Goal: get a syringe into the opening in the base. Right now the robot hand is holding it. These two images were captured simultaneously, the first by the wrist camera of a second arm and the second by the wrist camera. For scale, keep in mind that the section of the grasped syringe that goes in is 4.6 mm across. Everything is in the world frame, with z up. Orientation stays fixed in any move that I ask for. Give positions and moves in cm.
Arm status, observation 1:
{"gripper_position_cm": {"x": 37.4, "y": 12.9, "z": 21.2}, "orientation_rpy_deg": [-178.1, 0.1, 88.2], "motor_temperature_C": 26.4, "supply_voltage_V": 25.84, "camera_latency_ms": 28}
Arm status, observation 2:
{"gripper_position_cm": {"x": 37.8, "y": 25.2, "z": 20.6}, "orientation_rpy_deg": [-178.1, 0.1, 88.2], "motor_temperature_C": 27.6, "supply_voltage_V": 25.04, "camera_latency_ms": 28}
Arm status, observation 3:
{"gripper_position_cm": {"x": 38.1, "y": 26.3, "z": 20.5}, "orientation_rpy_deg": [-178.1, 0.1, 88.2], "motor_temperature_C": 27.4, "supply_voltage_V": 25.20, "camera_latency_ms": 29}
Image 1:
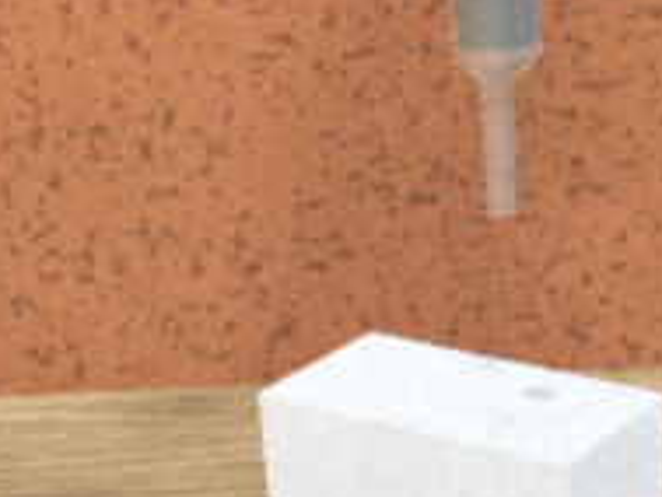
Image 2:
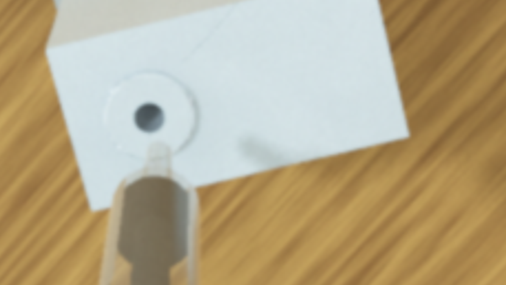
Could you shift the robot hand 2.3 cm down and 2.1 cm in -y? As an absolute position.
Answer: {"x": 38.1, "y": 24.2, "z": 18.2}

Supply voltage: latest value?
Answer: 25.20 V

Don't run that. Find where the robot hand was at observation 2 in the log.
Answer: {"x": 37.8, "y": 25.2, "z": 20.6}

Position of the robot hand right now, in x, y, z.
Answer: {"x": 38.1, "y": 26.3, "z": 20.5}
